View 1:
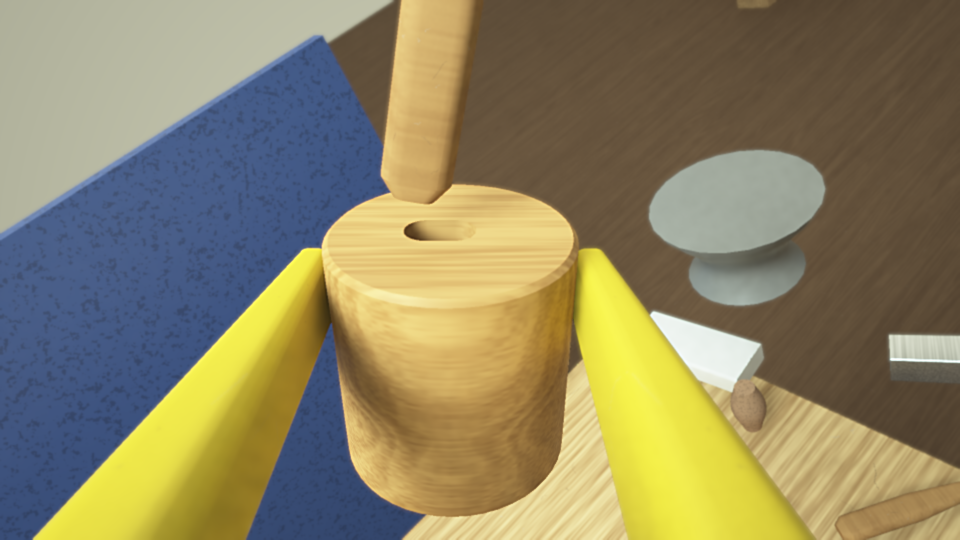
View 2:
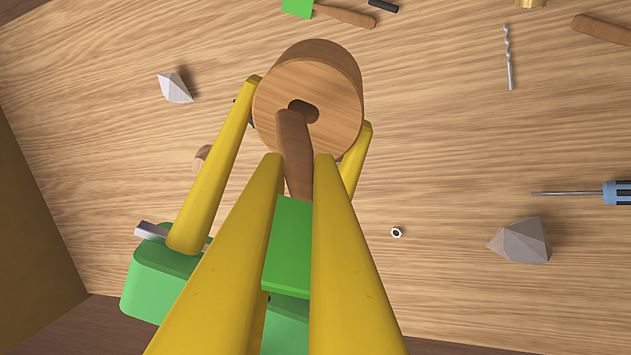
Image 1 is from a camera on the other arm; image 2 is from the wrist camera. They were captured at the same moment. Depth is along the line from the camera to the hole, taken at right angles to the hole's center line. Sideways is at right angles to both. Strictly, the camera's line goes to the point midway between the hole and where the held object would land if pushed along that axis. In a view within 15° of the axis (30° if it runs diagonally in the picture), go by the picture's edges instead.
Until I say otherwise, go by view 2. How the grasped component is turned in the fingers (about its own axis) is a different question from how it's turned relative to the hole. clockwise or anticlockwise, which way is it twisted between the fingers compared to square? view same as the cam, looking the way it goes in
clockwise
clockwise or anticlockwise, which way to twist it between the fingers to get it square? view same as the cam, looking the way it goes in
anticlockwise
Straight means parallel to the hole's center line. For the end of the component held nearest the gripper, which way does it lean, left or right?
right
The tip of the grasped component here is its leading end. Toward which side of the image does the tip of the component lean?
Left
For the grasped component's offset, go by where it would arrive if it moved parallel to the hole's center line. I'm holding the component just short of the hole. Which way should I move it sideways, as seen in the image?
Right.
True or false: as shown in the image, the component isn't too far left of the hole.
False
